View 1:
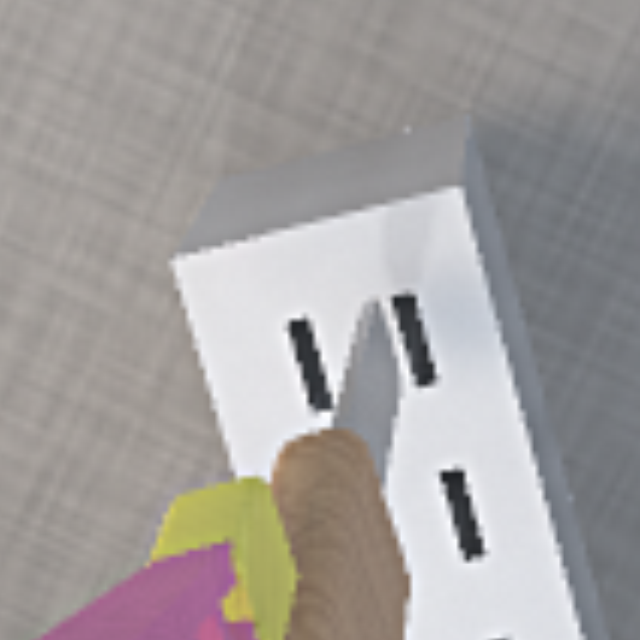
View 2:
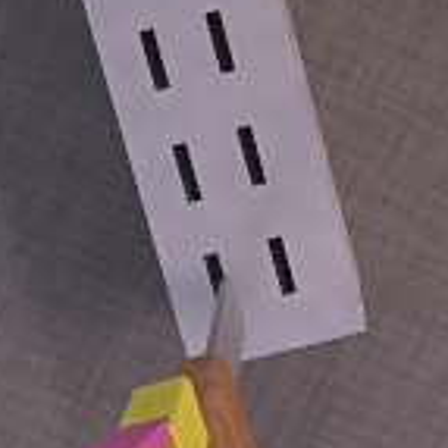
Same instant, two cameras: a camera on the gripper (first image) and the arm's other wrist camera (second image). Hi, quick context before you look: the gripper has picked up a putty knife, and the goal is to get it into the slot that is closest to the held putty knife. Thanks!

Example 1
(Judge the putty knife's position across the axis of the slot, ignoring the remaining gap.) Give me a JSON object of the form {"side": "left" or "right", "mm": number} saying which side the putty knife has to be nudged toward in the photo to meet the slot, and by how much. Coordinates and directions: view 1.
{"side": "right", "mm": 3.8}
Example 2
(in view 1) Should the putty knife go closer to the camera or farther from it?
Farther
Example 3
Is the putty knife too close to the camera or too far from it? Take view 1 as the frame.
Too close
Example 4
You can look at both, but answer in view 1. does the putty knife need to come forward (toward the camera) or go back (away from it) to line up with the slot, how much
back, 1.4 mm
